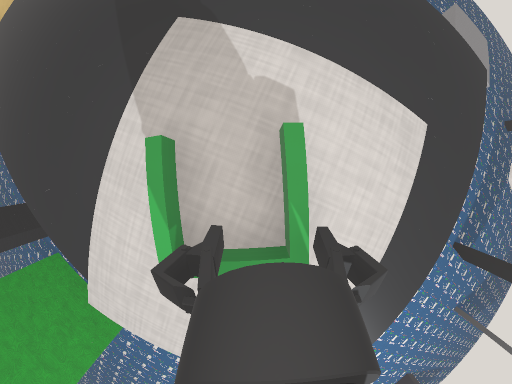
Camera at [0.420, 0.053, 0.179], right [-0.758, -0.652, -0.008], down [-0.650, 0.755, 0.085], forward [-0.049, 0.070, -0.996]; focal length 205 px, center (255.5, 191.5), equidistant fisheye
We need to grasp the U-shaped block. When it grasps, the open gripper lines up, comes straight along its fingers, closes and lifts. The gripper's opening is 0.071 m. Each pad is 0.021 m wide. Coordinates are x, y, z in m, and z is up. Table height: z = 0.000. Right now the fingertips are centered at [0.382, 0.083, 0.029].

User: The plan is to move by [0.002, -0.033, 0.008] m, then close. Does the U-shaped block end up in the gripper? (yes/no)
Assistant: no

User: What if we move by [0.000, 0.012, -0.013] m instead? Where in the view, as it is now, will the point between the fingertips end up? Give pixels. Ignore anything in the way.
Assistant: [258, 243]

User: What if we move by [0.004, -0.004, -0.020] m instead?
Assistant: [268, 224]

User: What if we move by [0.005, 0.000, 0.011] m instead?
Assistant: [264, 237]
